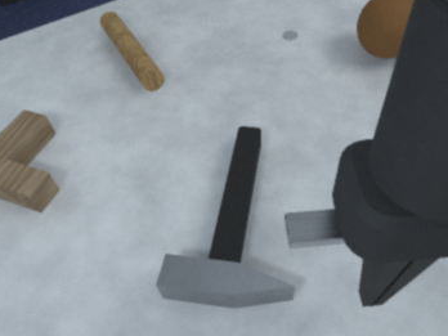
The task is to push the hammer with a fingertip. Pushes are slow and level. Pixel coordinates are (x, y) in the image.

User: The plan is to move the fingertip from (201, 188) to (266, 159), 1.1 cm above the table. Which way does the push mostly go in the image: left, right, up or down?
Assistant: right

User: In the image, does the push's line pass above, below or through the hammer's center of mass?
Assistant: Above it

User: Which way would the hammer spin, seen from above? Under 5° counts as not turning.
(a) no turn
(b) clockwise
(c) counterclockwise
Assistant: b
